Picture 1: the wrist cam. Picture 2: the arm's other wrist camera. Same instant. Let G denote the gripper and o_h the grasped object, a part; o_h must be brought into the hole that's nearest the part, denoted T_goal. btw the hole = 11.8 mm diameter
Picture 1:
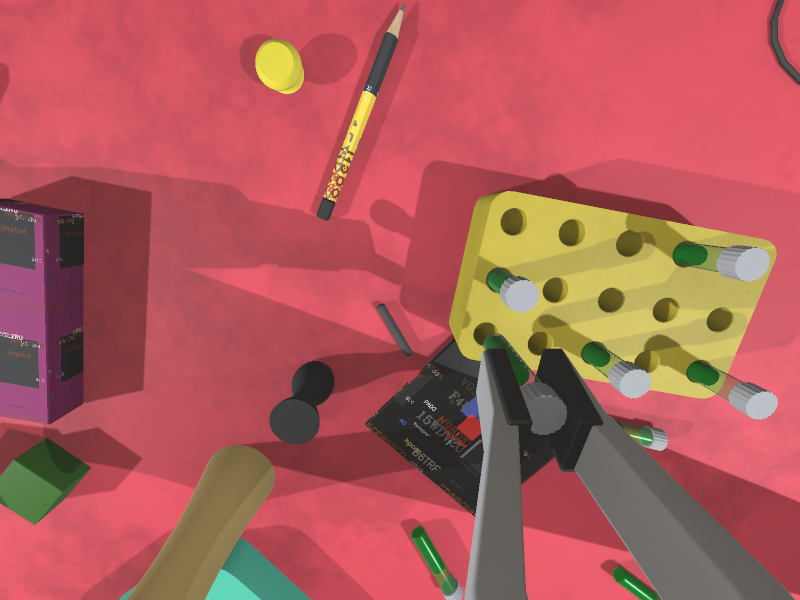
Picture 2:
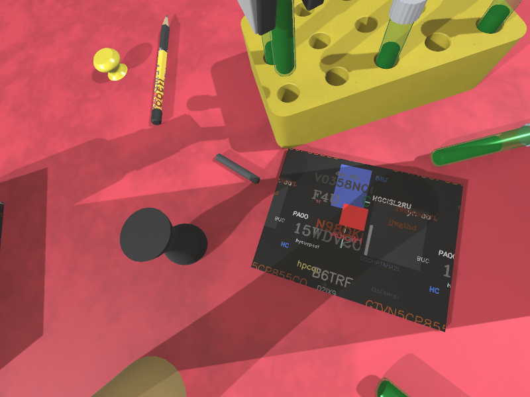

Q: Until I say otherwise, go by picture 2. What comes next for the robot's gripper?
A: Move the part 1.0 mm to the near side. Then slide it straight in.
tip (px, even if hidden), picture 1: (494, 343)
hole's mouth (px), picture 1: (486, 334)
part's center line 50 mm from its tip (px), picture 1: (535, 401)
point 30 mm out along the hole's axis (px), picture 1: (503, 359)
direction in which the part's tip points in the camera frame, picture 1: [0.00, -0.24, 0.97]
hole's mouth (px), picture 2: (288, 92)
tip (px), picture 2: (285, 68)
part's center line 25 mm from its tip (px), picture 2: (281, 17)
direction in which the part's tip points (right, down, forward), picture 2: [0.15, 0.29, 0.95]
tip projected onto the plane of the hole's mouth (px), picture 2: (287, 91)
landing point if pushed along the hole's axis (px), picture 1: (486, 332)
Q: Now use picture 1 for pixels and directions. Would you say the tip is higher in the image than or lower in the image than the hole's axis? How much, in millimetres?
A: higher, 1.1 mm
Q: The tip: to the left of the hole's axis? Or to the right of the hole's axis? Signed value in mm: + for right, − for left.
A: 0.1
